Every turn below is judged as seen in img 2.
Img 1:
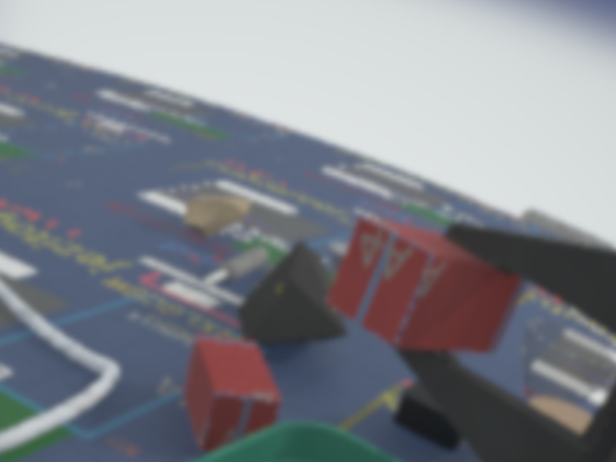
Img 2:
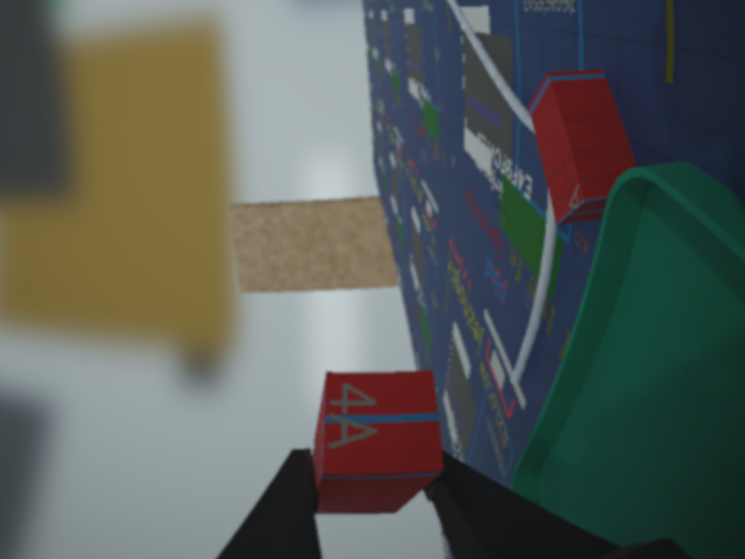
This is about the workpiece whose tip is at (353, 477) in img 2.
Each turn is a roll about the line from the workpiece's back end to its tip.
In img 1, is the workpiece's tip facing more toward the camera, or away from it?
Toward

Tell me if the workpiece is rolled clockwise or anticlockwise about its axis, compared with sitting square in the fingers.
Clockwise

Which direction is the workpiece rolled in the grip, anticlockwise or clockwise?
Clockwise
